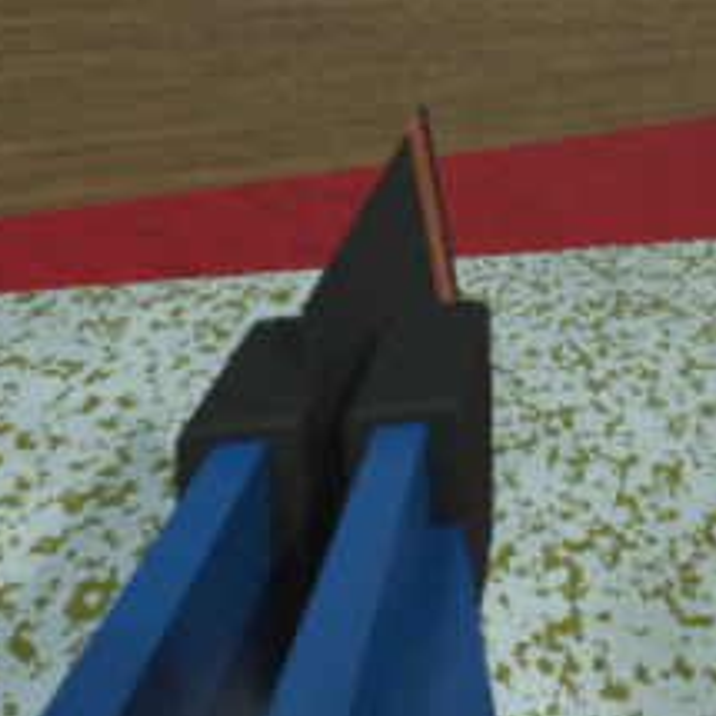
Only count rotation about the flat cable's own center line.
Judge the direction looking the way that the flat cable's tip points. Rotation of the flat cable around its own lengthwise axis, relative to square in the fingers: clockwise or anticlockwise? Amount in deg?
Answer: 8.6 deg anticlockwise
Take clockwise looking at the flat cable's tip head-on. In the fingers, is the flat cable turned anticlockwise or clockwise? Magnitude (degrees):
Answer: 8.6 deg clockwise
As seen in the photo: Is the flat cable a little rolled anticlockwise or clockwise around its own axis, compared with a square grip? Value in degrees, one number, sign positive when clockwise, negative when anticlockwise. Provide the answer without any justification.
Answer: -8.6
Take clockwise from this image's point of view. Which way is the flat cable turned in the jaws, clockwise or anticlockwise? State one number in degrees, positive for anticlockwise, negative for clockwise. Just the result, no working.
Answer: 8.6
